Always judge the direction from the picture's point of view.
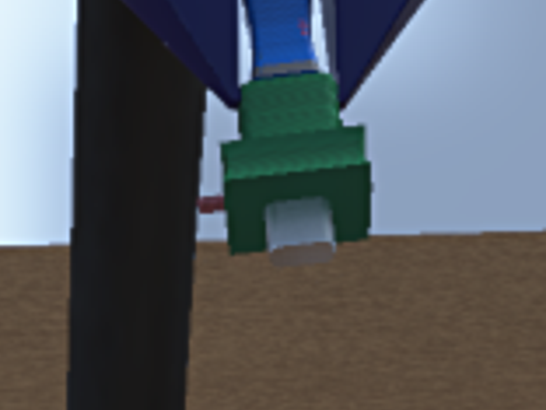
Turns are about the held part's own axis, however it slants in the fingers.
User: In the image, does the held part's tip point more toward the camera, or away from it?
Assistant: Toward
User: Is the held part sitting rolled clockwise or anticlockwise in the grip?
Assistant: Anticlockwise
